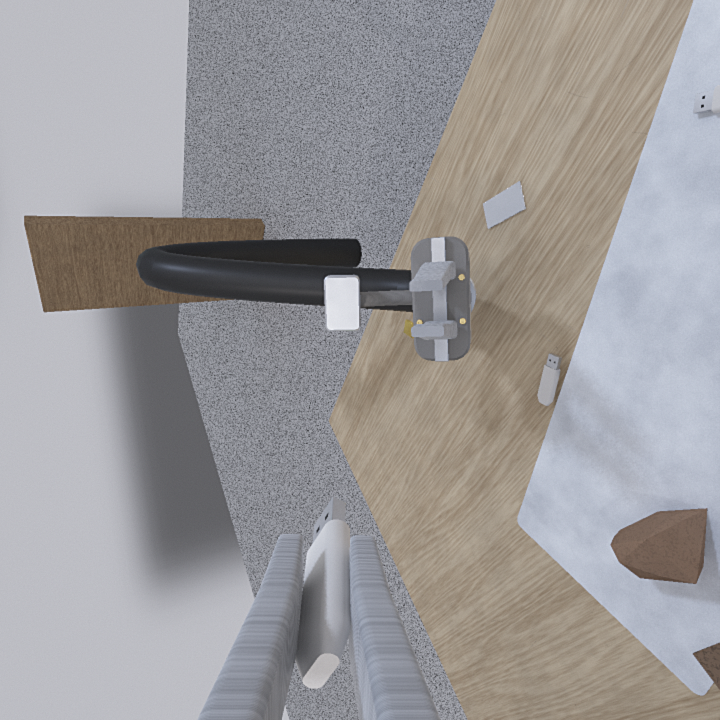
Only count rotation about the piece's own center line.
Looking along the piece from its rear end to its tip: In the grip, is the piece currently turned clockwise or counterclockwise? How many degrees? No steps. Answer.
26.6° clockwise
